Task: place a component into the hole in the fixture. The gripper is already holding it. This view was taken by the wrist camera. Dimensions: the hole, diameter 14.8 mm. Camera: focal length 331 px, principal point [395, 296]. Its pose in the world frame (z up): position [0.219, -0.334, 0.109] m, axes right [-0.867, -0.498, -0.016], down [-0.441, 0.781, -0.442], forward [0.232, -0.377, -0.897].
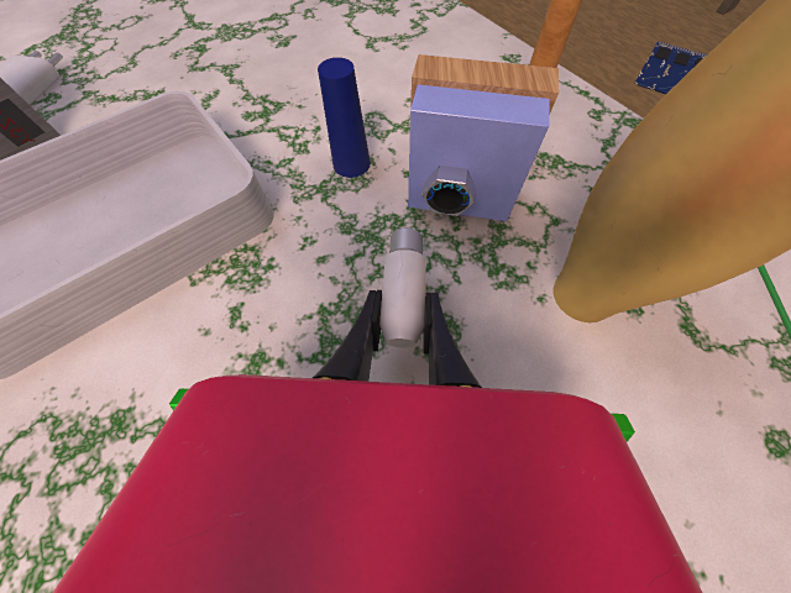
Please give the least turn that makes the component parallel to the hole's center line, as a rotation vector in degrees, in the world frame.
[1, 0, -8]

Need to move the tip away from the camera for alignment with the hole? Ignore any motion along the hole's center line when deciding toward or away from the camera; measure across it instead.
Yes

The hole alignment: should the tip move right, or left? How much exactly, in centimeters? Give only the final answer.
Right, 1.54 cm

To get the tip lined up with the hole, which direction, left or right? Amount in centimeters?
Right, 1.54 cm

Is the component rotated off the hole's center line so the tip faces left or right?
Left

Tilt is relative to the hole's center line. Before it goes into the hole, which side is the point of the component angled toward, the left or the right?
It's angled toward the left.

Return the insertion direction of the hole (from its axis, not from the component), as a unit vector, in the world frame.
[0.31, -0.95, 0.00]

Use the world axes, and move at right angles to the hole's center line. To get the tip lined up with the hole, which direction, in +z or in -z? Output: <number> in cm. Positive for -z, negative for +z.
0.26
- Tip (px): [406, 234]
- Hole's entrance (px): [447, 199]
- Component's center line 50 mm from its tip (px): [401, 341]
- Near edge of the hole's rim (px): [450, 188]
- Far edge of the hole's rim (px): [445, 209]
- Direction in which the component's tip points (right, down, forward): [0.06, -0.90, 0.42]
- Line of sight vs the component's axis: 54 degrees
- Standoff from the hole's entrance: 2.63 cm
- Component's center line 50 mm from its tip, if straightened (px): [382, 338]
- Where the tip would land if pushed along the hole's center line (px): [417, 190]
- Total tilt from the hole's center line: 8 degrees
